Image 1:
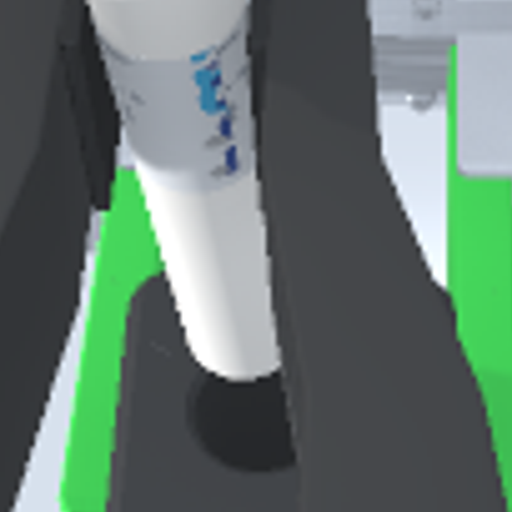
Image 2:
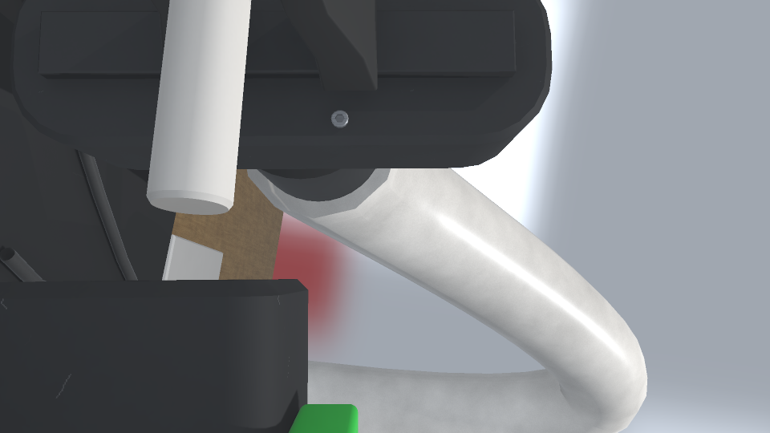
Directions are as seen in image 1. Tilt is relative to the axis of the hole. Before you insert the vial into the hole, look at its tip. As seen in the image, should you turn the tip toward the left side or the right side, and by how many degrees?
The left side, 3 degrees

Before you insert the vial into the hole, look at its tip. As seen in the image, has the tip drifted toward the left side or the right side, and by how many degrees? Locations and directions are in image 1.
The right side, 3 degrees

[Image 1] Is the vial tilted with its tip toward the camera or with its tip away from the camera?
It's tilted 6° with its tip away from the camera.

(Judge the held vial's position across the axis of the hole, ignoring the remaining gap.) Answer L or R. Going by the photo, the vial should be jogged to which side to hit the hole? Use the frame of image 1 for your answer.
R

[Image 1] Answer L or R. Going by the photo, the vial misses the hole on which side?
L

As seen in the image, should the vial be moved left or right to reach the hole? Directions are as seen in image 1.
Right

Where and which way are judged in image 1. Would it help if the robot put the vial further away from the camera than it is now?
No
